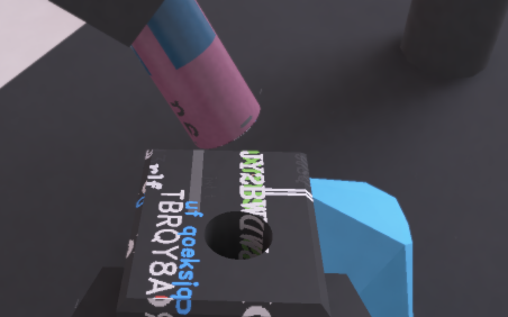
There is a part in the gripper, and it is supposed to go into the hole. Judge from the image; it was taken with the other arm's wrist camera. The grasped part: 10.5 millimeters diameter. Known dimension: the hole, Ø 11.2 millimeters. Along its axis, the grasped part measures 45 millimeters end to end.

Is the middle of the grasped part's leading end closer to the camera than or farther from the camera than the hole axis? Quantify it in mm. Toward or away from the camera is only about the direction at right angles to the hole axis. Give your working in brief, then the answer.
Tip at x=228, y=126, hole at x=238, y=234
Gap along the axis ≈ 23.9 mm
Pushed straight in, it lands at x=225, y=251
Its miss has a component of 17.2 px closer to the camera
Scale that way ≈ 4.46 px/mm
Offset = 17.2 / 4.46 = 3.9 mm
Final answer: 3.9 mm closer

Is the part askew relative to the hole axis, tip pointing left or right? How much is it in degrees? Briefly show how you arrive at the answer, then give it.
Tip at x=228, y=126
10 mm back along its center line: x=192, y=69
If it were straight, that would be at x=229, y=63
The difference has a component of 37.4 px left
At about 7.46 px/mm, that's 37.4 / 7.46 = 5.0 mm
Its back end leans asin(5.0 / 10) = 30° that way, so its tip points right
Final answer: 30° right

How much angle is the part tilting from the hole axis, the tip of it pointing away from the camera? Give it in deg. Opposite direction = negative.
-4
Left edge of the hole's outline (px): x=204, y=233
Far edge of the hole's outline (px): x=238, y=211
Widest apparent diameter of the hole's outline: 69 px
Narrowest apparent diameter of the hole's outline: 48 px
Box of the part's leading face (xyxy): [197, 103, 259, 150]
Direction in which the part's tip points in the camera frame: [0.50, 0.79, 0.35]
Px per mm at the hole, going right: 6.1
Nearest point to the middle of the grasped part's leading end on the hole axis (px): x=242, y=111
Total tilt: 30°
